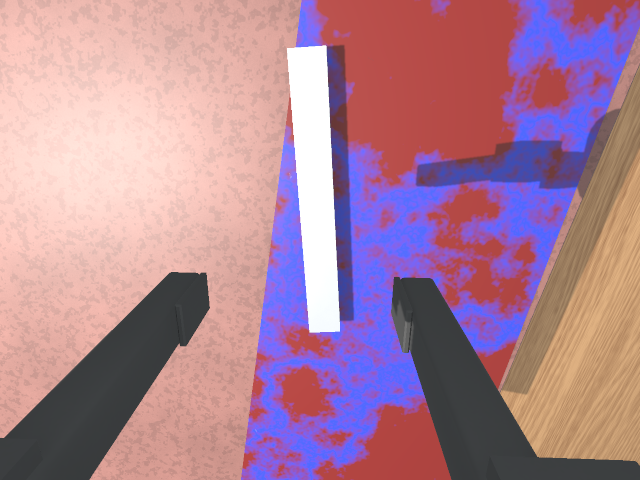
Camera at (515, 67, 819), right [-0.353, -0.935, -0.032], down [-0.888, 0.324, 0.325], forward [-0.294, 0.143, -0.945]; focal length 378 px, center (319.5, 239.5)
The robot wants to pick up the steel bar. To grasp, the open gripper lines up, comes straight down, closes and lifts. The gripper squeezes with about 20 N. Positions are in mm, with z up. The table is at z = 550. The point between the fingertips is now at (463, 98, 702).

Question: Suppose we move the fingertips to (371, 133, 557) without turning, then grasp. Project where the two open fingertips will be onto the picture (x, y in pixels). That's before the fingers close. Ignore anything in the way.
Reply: (277, 319) and (356, 321)

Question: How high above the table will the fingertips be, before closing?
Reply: 7 mm

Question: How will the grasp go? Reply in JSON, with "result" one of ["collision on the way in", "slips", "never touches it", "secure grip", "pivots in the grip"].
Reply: {"result": "pivots in the grip"}

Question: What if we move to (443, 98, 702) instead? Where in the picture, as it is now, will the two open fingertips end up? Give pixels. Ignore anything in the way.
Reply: (233, 338) and (409, 343)

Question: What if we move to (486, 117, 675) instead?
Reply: (163, 226) and (319, 229)
